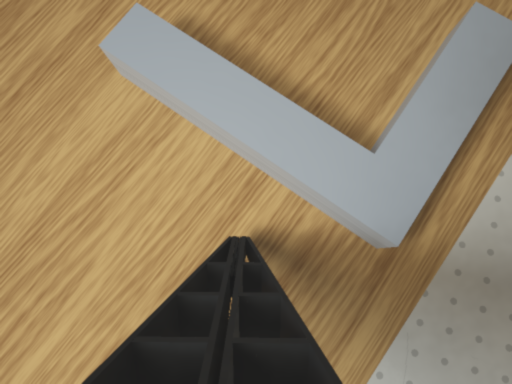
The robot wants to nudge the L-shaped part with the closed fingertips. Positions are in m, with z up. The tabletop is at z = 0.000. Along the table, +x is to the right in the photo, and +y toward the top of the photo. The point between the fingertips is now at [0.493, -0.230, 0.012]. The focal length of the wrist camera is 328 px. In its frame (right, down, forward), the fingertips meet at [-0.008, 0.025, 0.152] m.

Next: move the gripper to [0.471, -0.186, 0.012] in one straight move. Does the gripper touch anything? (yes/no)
no

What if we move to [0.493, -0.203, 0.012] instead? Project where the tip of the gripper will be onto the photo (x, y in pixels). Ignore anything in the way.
[241, 187]

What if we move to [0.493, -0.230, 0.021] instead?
[238, 244]
